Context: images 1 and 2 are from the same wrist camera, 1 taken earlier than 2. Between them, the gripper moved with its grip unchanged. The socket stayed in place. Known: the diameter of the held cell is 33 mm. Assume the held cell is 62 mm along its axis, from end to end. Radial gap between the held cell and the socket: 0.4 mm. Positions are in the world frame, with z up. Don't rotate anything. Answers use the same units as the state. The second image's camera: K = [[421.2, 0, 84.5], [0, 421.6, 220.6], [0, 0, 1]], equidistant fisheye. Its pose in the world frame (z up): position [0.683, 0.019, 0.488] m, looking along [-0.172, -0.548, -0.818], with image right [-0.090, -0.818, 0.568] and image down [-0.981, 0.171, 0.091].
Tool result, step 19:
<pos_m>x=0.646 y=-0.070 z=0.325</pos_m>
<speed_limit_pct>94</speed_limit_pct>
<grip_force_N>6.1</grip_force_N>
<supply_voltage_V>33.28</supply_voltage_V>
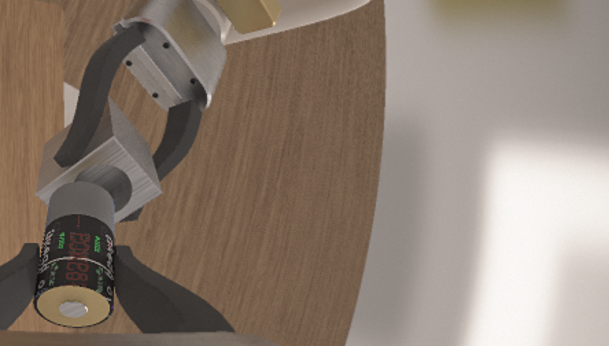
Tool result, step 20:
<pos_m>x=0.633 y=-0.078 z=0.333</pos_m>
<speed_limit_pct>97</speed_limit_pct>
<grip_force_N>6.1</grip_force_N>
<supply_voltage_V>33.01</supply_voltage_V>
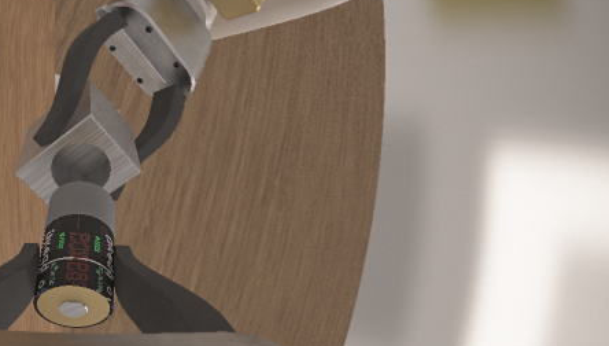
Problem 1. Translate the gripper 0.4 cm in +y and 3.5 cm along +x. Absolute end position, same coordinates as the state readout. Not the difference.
x=0.668 y=-0.074 z=0.333

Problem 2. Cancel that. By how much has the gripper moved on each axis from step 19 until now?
x=-0.013 y=-0.008 z=0.008
